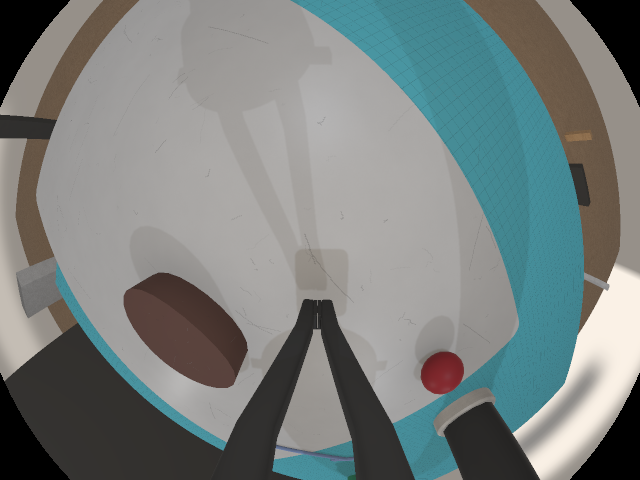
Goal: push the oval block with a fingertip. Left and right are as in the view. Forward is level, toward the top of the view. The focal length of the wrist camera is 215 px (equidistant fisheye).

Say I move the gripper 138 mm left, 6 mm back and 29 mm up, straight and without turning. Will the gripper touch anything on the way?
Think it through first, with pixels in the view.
Path of the gripper's tip: (317, 306) to (122, 313)
Height above the table: 10 mm to 38 mm
After 67 mm, a finger hits the oval block at (194, 326).
Answer: Yes
